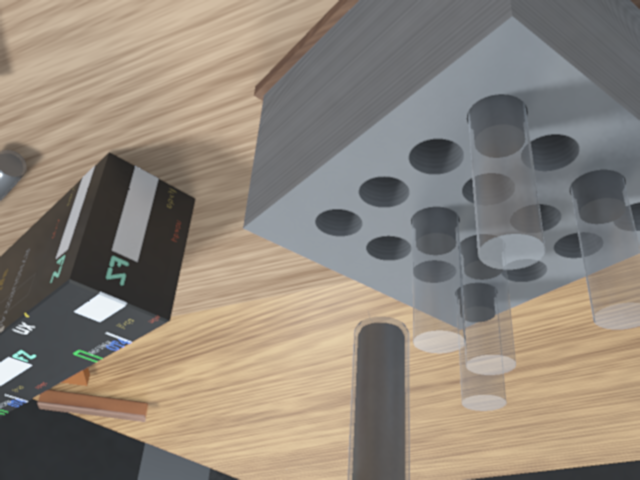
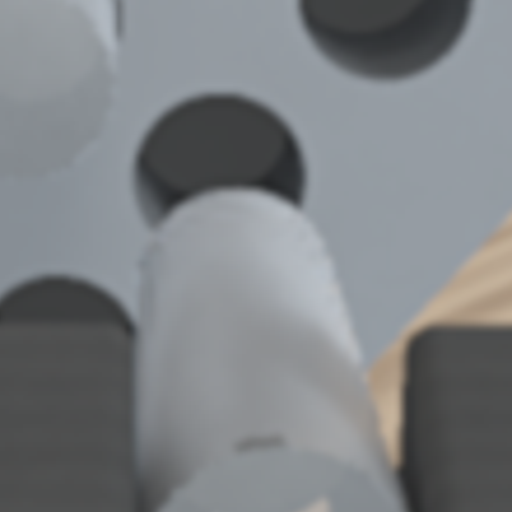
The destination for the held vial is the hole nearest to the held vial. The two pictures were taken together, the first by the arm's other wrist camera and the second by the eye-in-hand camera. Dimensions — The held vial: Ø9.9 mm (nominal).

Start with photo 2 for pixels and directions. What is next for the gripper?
It's lined up and straight, so push it straight in.
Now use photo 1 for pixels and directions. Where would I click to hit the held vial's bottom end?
[381, 328]
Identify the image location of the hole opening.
[384, 192]
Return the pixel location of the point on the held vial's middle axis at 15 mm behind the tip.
[380, 408]
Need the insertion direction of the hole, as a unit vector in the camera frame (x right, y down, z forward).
[0.07, -0.83, 0.56]
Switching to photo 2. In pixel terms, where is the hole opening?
[219, 178]
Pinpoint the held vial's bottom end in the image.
[234, 282]
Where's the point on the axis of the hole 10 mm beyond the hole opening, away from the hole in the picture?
[224, 208]
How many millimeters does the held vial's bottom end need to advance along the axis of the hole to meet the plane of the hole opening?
30.8 mm
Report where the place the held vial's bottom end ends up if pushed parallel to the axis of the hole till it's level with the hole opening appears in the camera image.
[219, 179]
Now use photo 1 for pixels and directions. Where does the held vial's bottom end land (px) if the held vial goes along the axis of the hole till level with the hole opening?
[384, 192]
